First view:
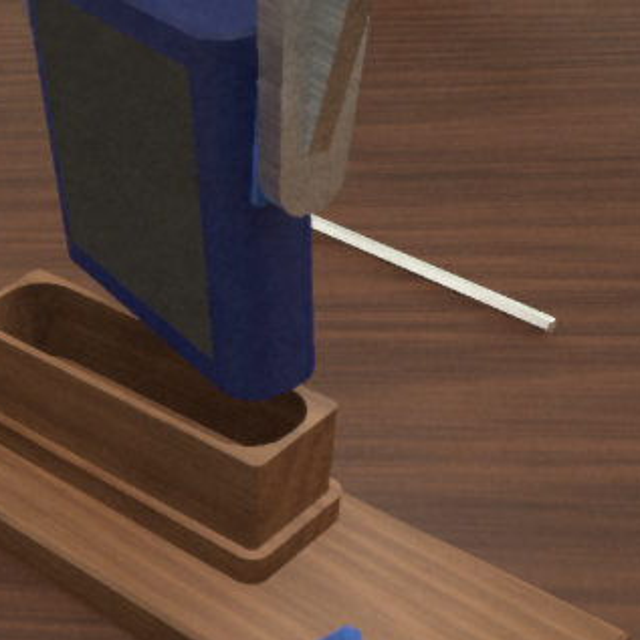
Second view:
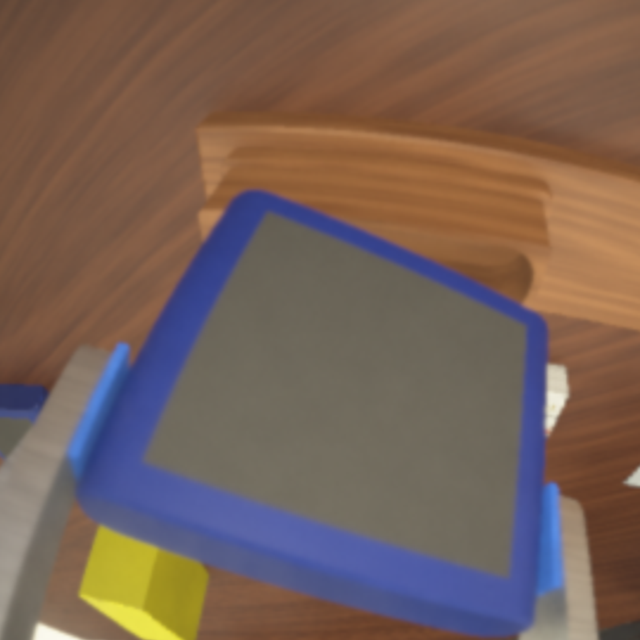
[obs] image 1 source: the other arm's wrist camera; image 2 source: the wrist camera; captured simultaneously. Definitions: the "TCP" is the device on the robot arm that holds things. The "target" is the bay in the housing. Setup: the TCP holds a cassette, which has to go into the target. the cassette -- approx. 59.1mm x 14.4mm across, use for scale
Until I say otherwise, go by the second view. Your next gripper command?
Swing the cassette's back end 3.7° right and 3.6° to the near side, pivoting on its leading end. Roll it 19.4° counterclockwise, as seen from its back end. Shift the cassette 4.4 mm left and 5.6 mm to the far side. Then slide it straight in.
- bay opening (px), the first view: [135, 357]
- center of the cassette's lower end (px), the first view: [180, 306]
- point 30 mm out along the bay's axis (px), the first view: [131, 187]
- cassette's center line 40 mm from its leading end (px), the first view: [154, 57]
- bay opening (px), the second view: [368, 263]
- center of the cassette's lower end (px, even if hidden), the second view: [391, 275]
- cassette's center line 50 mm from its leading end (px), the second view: [315, 564]
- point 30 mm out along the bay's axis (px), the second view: [339, 387]
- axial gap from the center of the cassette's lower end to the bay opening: 8.9 mm
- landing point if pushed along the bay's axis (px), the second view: [397, 245]
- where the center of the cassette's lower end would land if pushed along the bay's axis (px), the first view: [180, 353]
